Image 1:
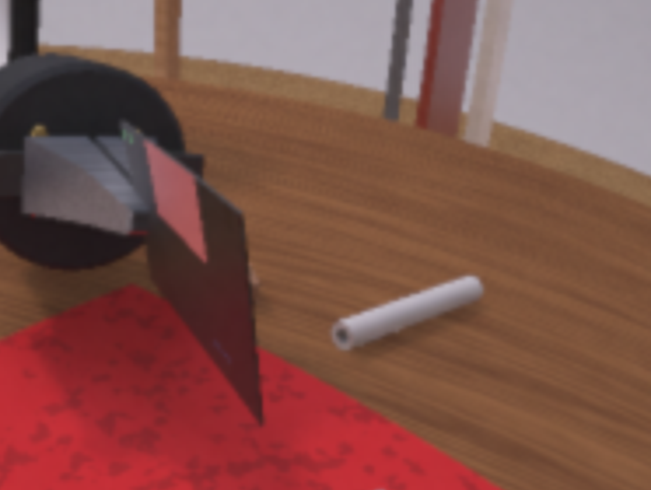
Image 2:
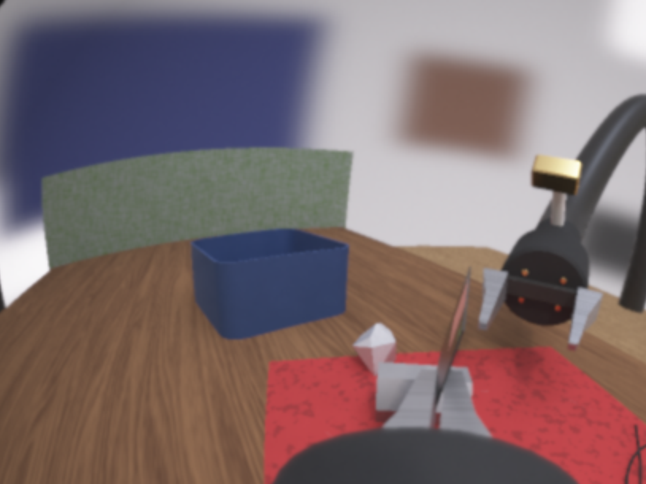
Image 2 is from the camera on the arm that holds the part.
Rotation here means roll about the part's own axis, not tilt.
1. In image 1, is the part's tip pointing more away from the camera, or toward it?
Toward

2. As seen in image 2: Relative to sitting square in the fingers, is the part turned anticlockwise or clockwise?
Clockwise

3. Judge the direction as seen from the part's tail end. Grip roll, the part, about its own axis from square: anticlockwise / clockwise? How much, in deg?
17 degrees clockwise

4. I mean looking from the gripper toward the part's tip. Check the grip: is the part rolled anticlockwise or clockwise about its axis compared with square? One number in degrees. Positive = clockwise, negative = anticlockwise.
17

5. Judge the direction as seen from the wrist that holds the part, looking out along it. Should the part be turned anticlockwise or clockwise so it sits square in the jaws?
Anticlockwise

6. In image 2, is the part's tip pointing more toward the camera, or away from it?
Away
